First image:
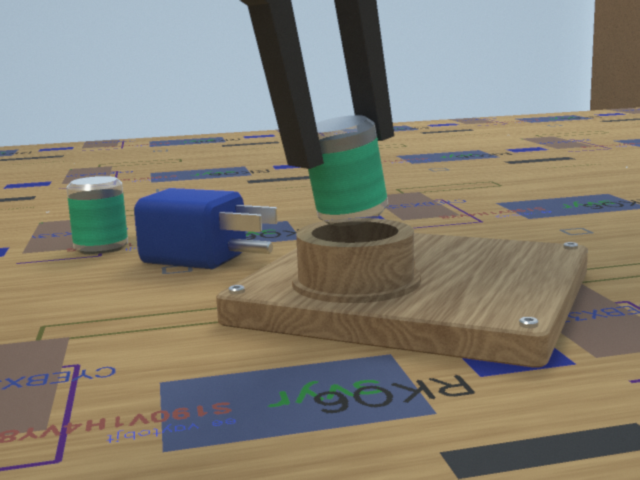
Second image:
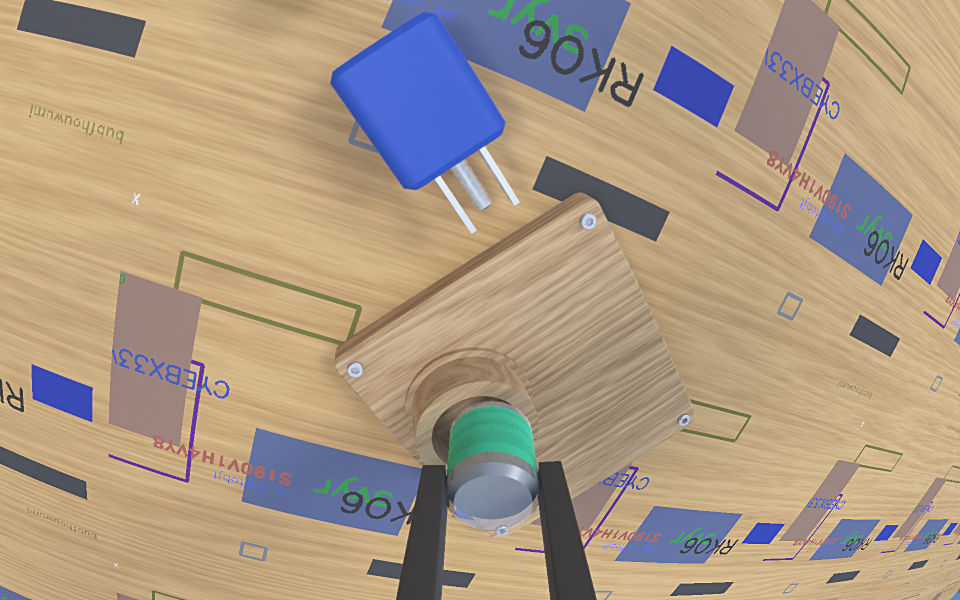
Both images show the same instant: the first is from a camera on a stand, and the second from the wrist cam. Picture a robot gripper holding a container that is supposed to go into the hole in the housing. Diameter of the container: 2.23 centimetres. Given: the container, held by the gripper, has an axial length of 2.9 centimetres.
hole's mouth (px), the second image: (478, 435)

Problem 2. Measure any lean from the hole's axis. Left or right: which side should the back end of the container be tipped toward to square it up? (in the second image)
Right
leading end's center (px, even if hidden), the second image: (490, 430)
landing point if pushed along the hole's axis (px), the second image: (488, 422)
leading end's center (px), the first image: (353, 214)
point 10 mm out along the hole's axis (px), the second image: (484, 456)

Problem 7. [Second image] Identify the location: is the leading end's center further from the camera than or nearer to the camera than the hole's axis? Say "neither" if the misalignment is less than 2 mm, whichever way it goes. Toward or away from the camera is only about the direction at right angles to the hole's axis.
nearer

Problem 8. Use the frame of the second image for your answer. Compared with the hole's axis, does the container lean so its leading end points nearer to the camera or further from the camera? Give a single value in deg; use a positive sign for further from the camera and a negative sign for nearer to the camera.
3

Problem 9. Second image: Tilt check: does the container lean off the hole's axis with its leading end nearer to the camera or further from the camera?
further
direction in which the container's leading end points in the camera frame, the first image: [0.19, 0.92, 0.34]

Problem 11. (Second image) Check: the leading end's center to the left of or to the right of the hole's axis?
right

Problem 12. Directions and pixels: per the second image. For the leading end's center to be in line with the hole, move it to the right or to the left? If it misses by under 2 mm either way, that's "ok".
left
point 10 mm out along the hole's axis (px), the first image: (354, 199)
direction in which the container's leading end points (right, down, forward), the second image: [0.00, -0.38, 0.92]
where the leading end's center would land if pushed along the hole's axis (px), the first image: (354, 227)
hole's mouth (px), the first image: (354, 231)
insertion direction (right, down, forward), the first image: [0.03, 0.97, 0.25]
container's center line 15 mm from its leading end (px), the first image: (345, 169)
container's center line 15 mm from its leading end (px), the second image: (491, 465)
